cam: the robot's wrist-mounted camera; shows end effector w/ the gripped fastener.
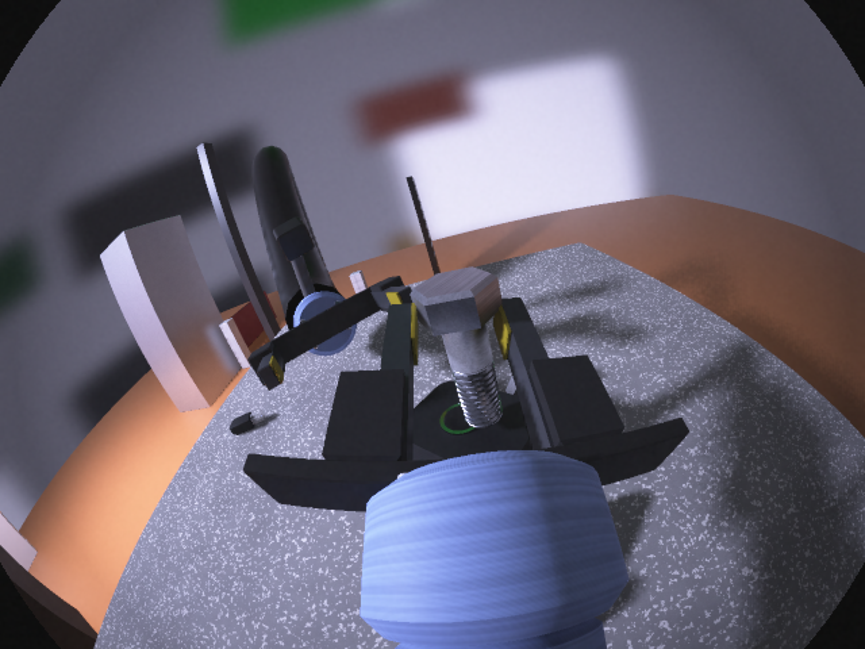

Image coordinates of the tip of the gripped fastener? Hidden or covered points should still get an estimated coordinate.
[484, 415]

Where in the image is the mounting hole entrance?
[461, 417]

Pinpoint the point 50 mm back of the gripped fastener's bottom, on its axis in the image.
[464, 331]

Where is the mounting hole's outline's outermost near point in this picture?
[464, 429]

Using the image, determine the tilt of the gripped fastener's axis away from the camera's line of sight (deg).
46.0 degrees

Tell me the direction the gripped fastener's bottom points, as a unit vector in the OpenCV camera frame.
[0.26, 0.87, 0.43]

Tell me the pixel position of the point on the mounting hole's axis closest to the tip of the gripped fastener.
[458, 408]

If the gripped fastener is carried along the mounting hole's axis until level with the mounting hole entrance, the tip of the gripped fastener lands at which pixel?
[486, 423]

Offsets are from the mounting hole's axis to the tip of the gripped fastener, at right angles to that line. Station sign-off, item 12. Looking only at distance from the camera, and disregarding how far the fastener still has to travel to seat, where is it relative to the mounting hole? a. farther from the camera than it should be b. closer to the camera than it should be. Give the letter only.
b
